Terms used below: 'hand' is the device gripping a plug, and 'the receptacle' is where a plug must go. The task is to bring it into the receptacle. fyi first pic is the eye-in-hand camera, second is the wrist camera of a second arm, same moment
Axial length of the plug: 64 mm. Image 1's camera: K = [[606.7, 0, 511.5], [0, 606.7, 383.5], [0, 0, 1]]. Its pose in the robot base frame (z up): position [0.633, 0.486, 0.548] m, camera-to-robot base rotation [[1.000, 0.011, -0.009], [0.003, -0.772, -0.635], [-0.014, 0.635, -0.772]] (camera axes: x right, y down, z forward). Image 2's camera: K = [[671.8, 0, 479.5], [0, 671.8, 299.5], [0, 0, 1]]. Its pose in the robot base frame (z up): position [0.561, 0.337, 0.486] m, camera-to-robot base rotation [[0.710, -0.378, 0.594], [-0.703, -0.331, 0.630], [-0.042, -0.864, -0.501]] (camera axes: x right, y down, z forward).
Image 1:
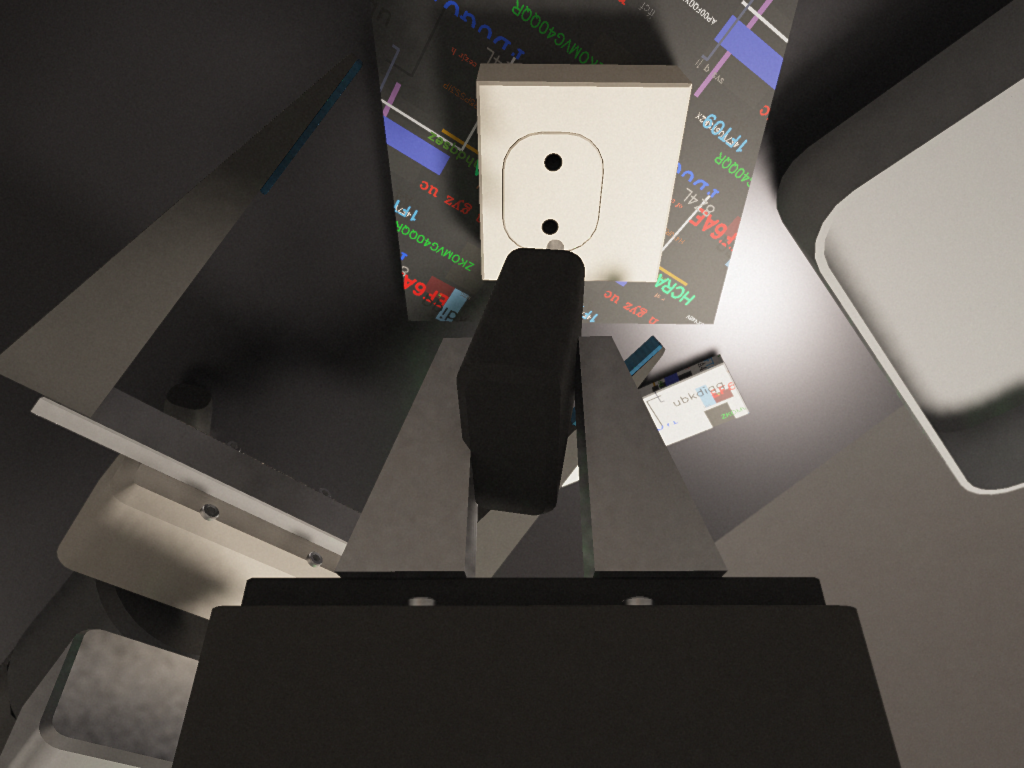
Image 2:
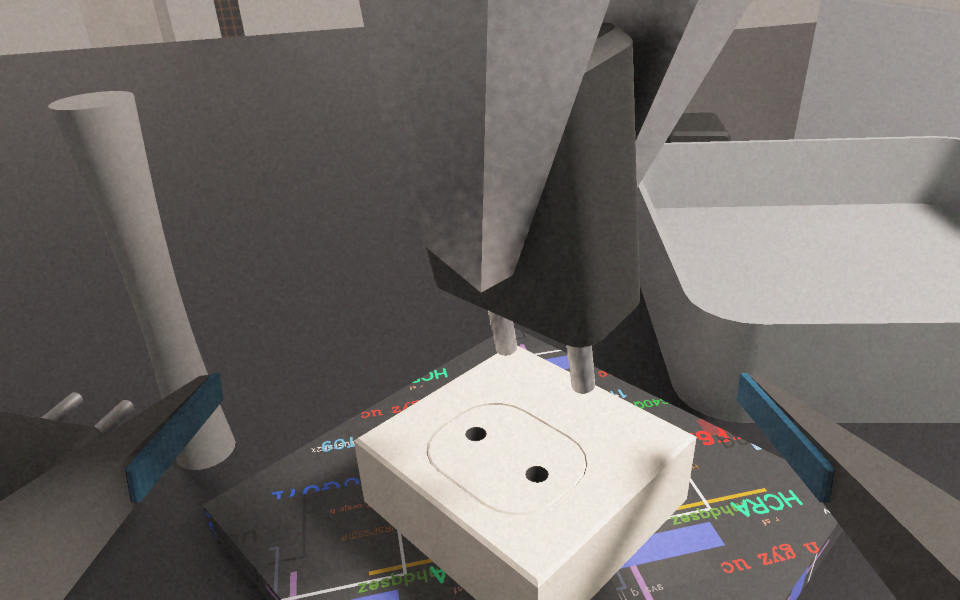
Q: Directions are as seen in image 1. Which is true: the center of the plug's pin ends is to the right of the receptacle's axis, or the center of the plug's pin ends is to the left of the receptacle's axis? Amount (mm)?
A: 1.1 mm left
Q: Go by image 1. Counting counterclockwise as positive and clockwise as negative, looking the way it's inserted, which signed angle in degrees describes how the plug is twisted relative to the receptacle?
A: 2°
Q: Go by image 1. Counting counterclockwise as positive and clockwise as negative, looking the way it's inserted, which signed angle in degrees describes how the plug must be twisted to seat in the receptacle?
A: -2°
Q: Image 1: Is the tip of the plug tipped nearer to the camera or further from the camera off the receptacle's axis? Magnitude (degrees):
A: 1 degree further
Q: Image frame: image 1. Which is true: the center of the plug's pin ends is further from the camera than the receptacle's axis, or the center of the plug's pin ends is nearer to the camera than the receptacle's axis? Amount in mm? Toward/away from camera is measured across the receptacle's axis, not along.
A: 10.8 mm further
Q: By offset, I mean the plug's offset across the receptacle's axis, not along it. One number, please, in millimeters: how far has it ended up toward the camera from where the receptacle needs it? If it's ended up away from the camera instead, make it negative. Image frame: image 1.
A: -10.8 mm
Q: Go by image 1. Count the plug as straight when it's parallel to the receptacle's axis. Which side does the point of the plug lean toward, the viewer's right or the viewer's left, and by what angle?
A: The viewer's right, 10°
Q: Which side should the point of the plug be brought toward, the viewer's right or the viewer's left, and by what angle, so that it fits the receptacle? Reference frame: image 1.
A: The viewer's left, 10°
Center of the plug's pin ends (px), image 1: (555, 280)
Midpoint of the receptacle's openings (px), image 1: (551, 195)
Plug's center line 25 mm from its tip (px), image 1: (540, 333)
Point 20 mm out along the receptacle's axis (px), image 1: (554, 226)
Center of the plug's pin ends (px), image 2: (543, 367)
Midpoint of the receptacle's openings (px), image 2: (505, 453)
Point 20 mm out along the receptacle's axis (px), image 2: (503, 382)
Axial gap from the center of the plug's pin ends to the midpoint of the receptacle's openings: 28.8 mm
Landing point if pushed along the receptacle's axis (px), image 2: (542, 476)
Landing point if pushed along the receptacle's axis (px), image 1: (551, 231)
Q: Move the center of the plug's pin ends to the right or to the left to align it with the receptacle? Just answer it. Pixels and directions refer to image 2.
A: Left
